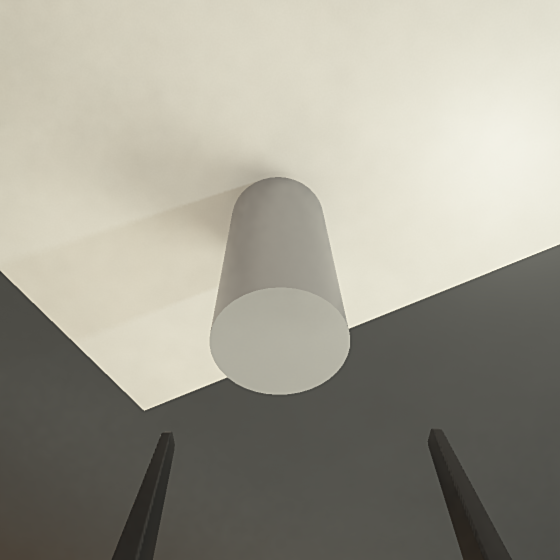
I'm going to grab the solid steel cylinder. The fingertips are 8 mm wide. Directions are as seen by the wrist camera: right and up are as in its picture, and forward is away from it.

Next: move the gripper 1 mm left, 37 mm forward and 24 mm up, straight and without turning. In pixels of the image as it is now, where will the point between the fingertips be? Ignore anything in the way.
[295, 338]

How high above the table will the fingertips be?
111 mm

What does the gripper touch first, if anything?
Nothing

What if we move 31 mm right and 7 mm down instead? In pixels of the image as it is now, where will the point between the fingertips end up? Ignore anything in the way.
[407, 460]

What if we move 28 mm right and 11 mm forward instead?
[388, 425]
